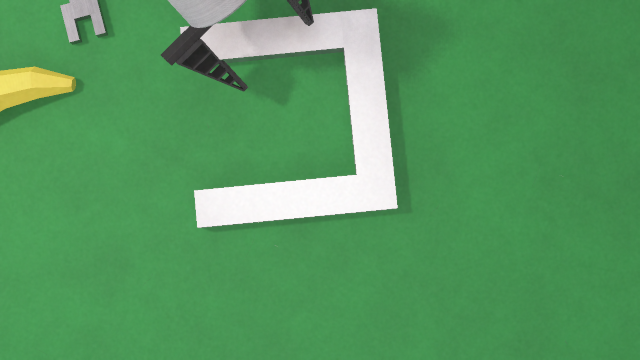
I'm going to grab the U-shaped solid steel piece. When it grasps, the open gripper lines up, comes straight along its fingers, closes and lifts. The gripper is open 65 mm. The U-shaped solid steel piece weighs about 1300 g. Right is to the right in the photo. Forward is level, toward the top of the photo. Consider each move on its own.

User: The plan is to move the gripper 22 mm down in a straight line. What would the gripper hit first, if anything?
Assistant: The U-shaped solid steel piece

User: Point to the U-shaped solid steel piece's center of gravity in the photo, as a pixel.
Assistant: [307, 116]

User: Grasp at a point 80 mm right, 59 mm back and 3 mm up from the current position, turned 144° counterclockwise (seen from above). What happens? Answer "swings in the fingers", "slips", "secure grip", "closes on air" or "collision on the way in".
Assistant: closes on air
